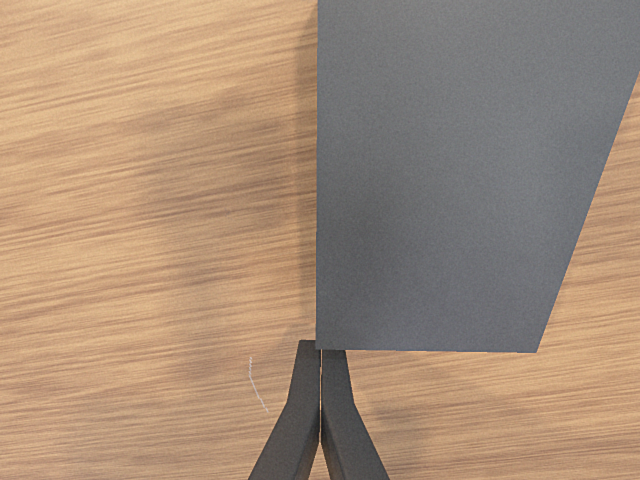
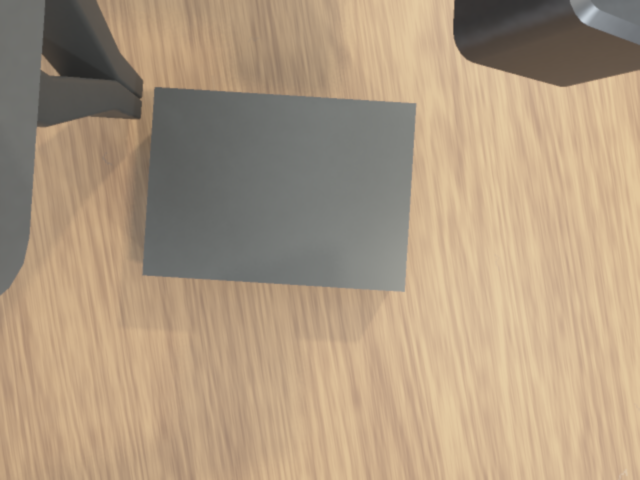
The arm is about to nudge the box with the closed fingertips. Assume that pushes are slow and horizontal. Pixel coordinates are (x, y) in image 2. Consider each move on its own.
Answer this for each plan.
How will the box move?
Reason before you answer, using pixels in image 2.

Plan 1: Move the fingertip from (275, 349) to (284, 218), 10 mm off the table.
Center of mass: (282, 193)
Looking along the push, its line passes 1 mm right of the center of mass.
That leaves almost no lever to turn it.
Answer: It slides along with almost no turn.

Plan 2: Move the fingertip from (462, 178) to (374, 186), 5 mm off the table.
Center of mass: (282, 193)
The line of the push goes through the center of mass.
That leaves almost no lever to turn it.
Answer: It slides along with almost no turn.

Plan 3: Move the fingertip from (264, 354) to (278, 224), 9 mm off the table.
Center of mass: (282, 193)
The line of the push goes through the center of mass.
That leaves almost no lever to turn it.
Answer: It slides along with almost no turn.

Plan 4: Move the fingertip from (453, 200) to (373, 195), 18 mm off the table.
Center of mass: (282, 193)
Looking along the push, its line passes 1 mm right of the center of mass.
That leaves almost no lever to turn it.
Answer: It slides along with almost no turn.

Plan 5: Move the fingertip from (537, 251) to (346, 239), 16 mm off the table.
Center of mass: (282, 193)
Looking along the push, its line passes 15 mm left of the center of mass.
Pushing on the left turns it clockwise.
Answer: It slides, and turns clockwise by about 5° (seen from above).

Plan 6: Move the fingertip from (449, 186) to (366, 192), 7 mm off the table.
Center of mass: (282, 193)
Looking along the push, its line passes 1 mm left of the center of mass.
That leaves almost no lever to turn it.
Answer: It slides along with almost no turn.
